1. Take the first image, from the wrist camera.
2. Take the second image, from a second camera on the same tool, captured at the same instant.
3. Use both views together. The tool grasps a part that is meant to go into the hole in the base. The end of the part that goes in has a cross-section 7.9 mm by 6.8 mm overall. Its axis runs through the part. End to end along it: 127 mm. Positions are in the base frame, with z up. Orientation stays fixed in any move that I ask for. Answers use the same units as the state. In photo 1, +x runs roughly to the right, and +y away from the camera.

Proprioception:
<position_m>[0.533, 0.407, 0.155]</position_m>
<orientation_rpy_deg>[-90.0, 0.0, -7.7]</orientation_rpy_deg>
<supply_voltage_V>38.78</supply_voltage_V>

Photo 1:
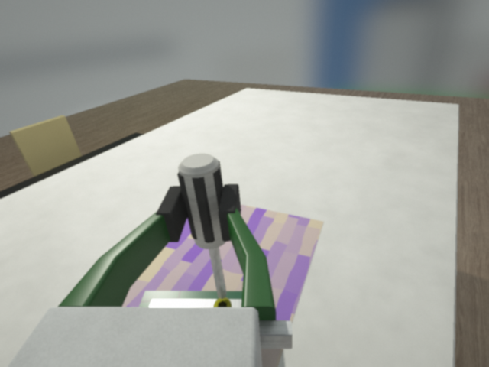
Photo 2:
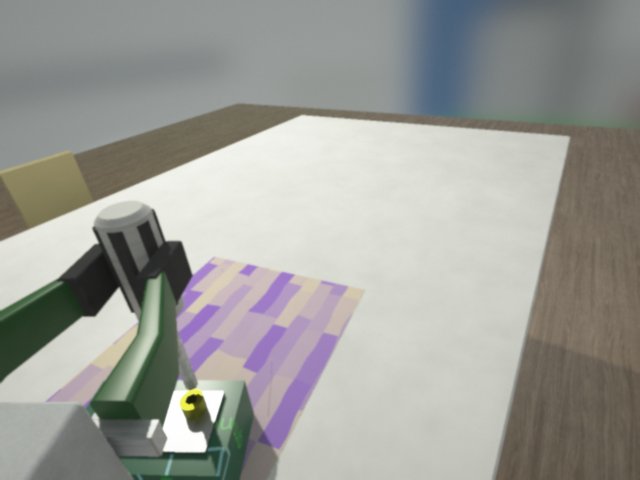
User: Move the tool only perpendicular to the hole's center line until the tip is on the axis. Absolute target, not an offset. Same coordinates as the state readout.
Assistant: [0.532, 0.401, 0.155]
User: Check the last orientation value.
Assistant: [-90.0, 0.0, -7.7]
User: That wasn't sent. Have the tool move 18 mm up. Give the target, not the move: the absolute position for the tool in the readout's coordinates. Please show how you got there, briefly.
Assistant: Now at [0.533, 0.407, 0.155]
Move by [0.000, 0.000, 0.018]
x: 0.533 + 0.000 = 0.533
y: 0.407 + 0.000 = 0.407
z: 0.155 + 0.018 = 0.173
Final answer: [0.533, 0.407, 0.173]
